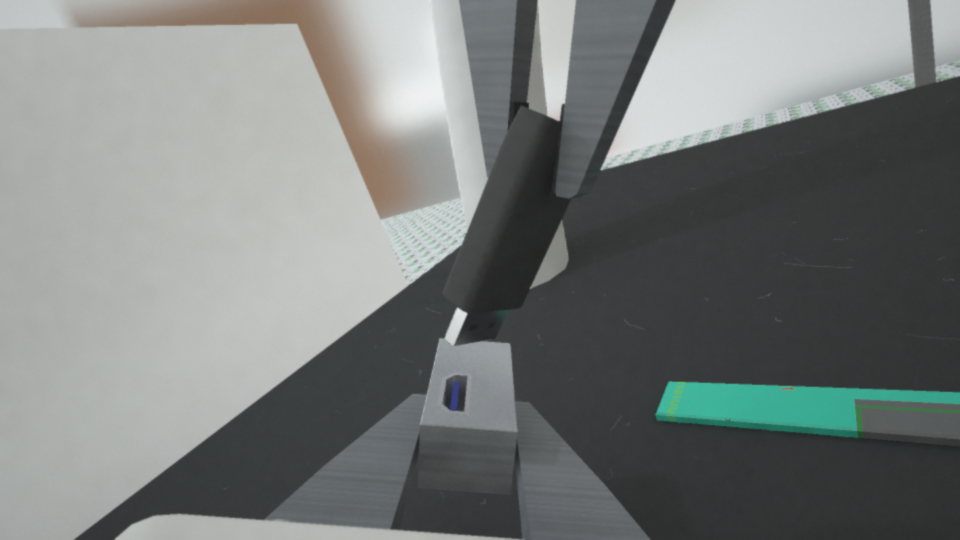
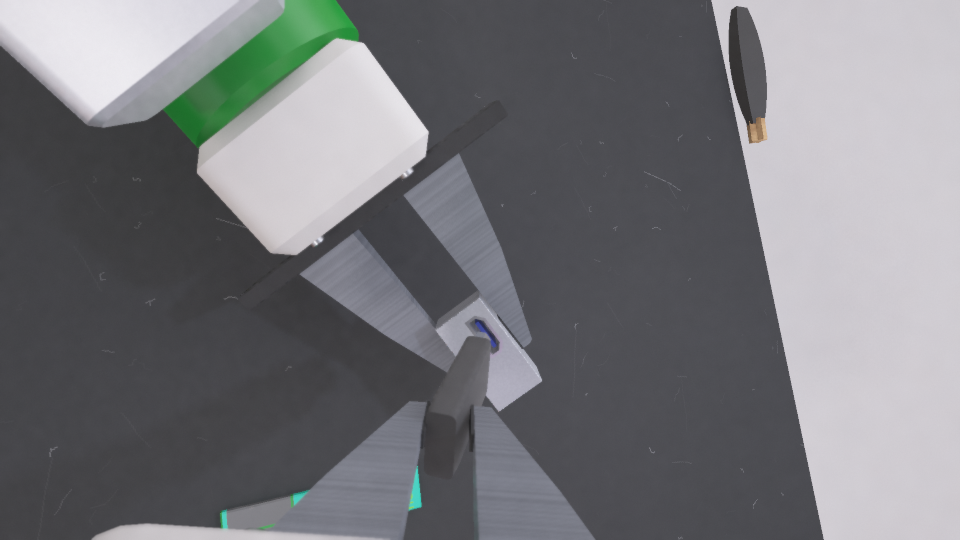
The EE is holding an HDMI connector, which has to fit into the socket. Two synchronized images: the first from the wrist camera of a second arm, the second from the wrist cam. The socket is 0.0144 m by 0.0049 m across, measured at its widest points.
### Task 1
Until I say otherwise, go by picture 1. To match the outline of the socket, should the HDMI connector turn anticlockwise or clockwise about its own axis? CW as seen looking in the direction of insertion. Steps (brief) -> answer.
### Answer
Across its tip, its midline runs from [461, 331] to [475, 343]
Matched to the socket, that would run from [458, 333] to [477, 341]
So it's rolled about 42° clockwise
=> anticlockwise
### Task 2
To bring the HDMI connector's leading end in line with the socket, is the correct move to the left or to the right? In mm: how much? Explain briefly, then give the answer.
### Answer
Tip at [468, 337], socket at [455, 391]
Gap along the axis ≈ 13.6 mm
Pushed straight in, it lands at [464, 391]
Its miss has a component of 9.1 px to the right
Scale that way ≈ 4.43 px/mm
Offset = 9.1 / 4.43 = 2.1 mm
=> 2.1 mm left
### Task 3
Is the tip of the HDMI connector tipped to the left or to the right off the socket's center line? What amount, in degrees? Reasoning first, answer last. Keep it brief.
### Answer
Tip at [468, 337]
30 mm back along its center line: [522, 210]
If it were straight, that would be at [477, 200]
The difference has a component of 45.9 px to the right
At about 5.05 px/mm, that's 45.9 / 5.05 = 9.1 mm
Its back end leans asin(9.1 / 30) = 18° that way, so its tip points to the left
=> 18 degrees left
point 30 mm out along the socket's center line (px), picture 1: [462, 265]
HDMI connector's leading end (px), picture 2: [483, 351]
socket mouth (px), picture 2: [486, 335]
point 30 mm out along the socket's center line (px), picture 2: [489, 363]
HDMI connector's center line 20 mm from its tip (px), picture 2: [468, 383]
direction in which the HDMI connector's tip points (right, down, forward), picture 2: [0.22, -0.32, 0.92]
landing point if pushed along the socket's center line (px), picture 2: [482, 339]
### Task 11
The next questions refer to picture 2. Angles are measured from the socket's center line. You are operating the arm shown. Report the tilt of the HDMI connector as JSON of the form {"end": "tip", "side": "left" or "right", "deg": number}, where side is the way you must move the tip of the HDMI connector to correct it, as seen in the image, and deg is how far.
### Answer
{"end": "tip", "side": "left", "deg": 15}
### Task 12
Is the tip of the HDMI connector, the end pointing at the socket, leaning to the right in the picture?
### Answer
Yes
